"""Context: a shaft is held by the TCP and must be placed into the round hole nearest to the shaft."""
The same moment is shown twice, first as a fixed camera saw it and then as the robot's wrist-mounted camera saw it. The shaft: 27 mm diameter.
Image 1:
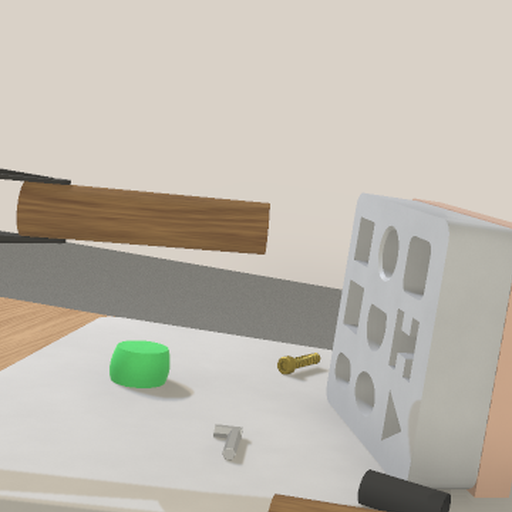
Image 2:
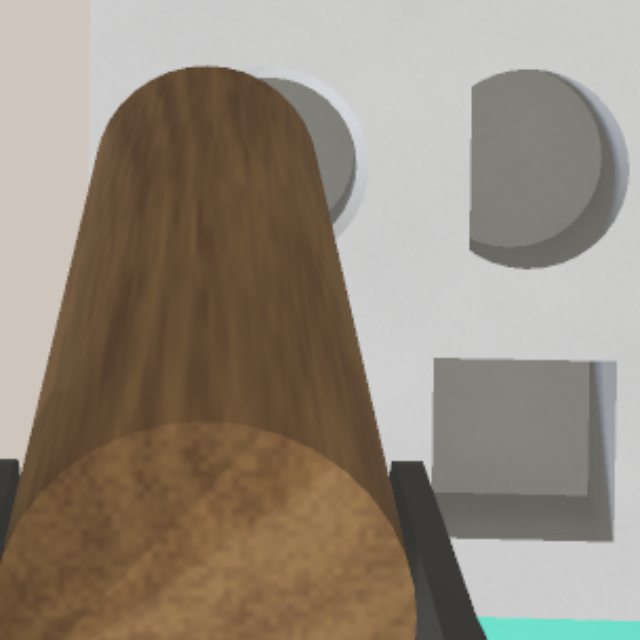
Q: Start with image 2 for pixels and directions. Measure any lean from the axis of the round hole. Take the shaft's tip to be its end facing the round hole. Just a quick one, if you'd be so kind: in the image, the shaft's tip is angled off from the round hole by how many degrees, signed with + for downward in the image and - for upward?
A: -10°
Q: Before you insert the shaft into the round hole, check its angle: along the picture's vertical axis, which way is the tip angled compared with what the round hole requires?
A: Up
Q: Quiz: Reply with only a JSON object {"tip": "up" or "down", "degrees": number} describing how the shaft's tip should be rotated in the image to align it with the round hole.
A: {"tip": "down", "degrees": 10}
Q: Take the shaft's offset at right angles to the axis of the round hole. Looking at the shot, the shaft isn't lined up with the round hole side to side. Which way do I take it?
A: Right
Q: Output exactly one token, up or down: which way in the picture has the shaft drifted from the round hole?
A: up
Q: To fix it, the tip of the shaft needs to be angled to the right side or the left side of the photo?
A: It needs to be angled to the right side.
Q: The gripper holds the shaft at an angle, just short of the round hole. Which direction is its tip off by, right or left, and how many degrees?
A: Left, 3 degrees
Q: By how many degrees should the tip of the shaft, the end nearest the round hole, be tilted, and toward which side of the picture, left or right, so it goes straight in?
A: 3° to the right
